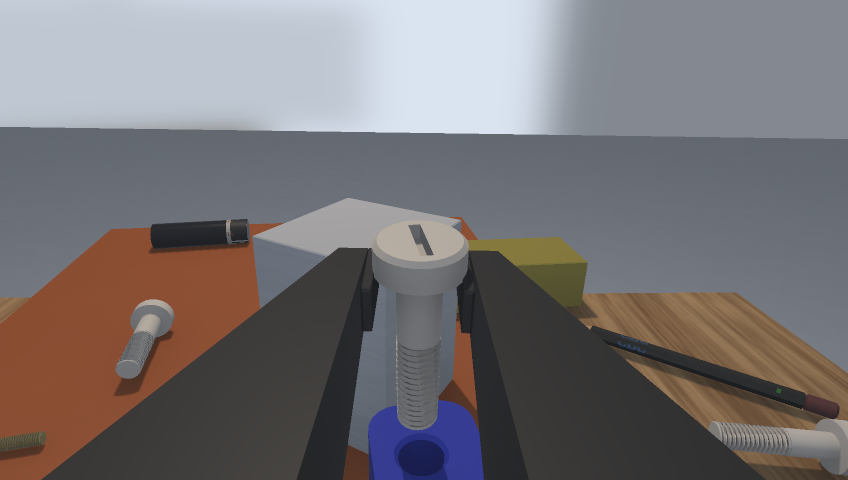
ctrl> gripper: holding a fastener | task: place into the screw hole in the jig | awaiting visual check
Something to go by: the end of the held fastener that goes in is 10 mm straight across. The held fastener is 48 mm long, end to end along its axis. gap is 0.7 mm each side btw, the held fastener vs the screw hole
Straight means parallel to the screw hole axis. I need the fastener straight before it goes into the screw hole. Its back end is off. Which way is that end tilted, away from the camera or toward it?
Toward the camera.

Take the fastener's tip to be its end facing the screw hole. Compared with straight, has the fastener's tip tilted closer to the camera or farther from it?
Farther from the camera.

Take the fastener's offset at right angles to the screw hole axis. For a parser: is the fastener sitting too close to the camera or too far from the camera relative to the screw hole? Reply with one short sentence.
It is too far from the camera.

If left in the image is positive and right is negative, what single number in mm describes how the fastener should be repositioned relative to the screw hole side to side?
-1.3 mm

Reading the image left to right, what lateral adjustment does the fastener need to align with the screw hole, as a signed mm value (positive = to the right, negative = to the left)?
+1.3 mm
